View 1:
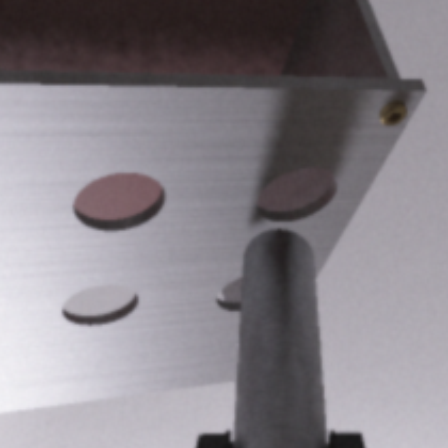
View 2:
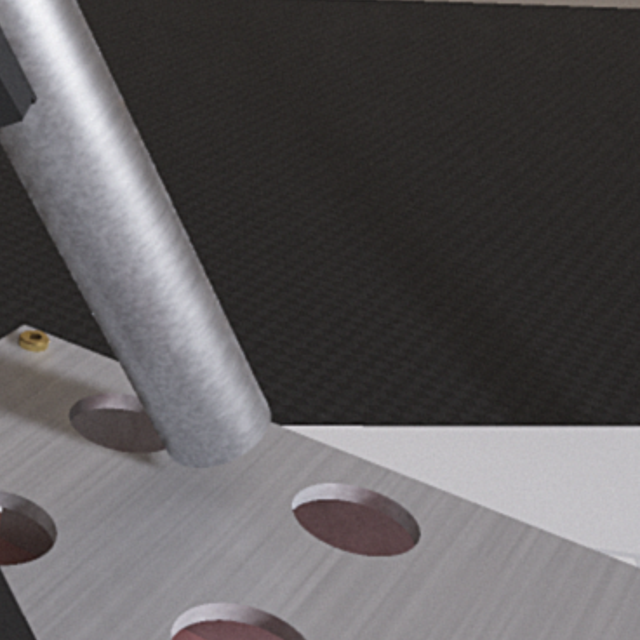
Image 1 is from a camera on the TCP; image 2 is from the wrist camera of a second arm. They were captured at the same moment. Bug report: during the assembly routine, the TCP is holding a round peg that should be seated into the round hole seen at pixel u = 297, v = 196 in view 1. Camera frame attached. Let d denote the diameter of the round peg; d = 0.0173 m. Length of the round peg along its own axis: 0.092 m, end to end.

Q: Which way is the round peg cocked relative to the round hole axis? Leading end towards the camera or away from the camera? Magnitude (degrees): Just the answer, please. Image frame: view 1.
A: away, 32°
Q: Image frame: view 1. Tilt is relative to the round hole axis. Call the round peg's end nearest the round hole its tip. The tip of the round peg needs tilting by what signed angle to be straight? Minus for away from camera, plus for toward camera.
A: +32°
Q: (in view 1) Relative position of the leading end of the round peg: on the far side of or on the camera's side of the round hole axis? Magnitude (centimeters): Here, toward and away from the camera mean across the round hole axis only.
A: far side, 1.4 cm
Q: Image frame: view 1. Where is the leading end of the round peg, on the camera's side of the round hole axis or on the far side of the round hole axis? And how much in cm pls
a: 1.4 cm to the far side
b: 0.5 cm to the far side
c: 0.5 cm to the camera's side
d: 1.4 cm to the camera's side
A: a
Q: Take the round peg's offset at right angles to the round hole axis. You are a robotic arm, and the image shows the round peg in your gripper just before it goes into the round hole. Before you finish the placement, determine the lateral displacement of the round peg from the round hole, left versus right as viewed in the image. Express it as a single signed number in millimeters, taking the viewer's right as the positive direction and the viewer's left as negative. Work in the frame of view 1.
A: -9 mm
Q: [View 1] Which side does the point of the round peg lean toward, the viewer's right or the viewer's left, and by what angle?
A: The viewer's right, 8°
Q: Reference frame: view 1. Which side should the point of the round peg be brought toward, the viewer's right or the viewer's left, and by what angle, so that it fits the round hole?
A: The viewer's left, 8°
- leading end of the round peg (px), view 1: (278, 261)
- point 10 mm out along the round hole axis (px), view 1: (310, 233)
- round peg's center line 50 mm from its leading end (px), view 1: (280, 390)
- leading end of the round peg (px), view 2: (217, 429)
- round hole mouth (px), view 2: (125, 422)
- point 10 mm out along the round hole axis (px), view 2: (135, 371)
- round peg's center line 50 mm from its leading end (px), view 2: (90, 179)
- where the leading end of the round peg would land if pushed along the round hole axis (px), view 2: (209, 462)
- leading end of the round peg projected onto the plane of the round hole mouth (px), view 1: (271, 239)
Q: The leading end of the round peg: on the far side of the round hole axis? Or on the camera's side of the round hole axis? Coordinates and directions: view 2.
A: camera's side
